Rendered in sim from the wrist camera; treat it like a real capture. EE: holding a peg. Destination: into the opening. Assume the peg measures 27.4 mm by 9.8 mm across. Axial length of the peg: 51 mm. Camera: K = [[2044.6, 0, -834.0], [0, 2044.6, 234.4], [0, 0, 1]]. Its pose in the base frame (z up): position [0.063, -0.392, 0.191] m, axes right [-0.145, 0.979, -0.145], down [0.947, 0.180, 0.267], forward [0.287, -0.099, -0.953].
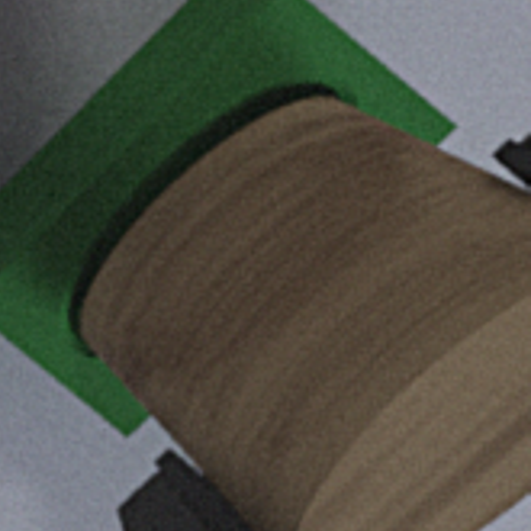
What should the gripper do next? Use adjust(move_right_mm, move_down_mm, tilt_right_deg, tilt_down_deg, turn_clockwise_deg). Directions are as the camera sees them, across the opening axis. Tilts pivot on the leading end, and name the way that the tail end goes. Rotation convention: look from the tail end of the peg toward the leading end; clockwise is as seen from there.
adjust(0.2, 0.0, 2, 2, -1)
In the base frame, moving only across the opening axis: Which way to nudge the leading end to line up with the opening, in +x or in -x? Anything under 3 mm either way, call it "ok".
ok
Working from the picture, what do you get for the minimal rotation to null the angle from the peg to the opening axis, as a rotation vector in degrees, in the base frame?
[-2, 1, 0]
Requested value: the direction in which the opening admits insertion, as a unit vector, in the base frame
[0.00, 0.00, -1.00]
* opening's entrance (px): (205, 219)
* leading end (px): (212, 226)
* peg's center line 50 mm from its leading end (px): (474, 422)
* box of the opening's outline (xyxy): [71, 84, 346, 347]
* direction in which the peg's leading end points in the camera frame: [0.18, -0.24, 0.96]
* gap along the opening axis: 2.1 mm
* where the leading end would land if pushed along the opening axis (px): (203, 219)
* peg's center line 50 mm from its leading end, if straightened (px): (499, 446)
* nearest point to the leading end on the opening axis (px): (214, 226)
